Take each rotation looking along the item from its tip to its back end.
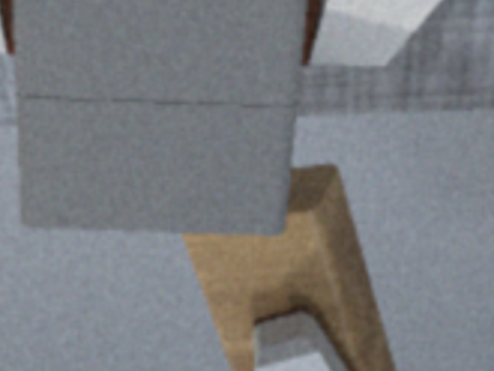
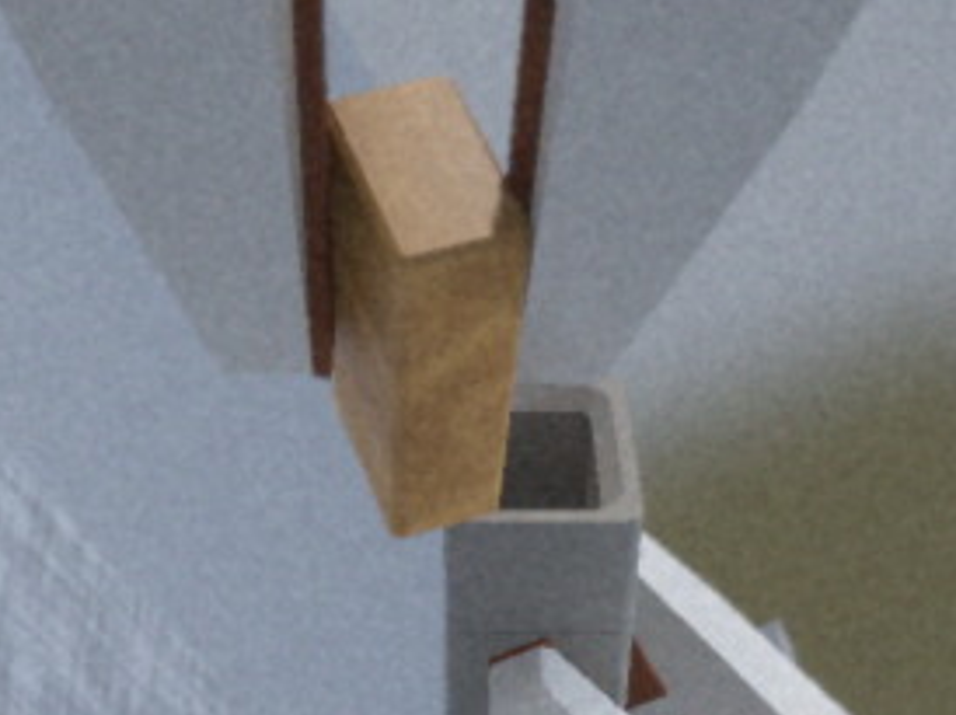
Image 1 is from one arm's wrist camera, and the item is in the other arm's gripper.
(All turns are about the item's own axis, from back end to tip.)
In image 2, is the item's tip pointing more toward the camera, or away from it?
away
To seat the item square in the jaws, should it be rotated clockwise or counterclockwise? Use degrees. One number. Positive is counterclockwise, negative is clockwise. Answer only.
21
